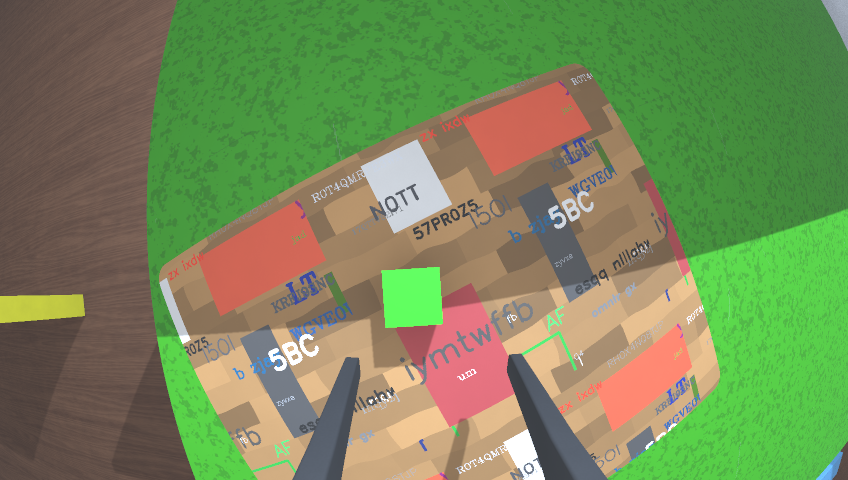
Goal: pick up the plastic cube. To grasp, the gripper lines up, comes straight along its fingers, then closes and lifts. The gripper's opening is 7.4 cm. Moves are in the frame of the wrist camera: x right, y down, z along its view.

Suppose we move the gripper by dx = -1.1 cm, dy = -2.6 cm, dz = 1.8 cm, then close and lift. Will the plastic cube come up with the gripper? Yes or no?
No

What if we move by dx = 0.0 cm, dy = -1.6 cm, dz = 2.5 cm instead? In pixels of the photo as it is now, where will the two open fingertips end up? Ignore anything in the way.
(366, 323) and (498, 321)

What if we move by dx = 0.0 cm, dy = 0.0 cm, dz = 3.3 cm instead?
(369, 346) and (495, 344)

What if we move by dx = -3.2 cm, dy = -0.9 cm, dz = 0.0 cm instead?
(298, 345) and (445, 348)

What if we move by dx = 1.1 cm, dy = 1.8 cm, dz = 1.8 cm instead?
(386, 384) and (517, 379)

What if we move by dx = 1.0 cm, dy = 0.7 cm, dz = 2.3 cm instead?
(384, 364) and (514, 360)

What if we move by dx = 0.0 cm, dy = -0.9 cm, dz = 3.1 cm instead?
(368, 333) and (496, 331)

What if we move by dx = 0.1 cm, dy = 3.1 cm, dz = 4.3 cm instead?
(374, 387) and (491, 385)

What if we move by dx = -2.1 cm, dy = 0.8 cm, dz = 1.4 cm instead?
(328, 369) and (463, 370)
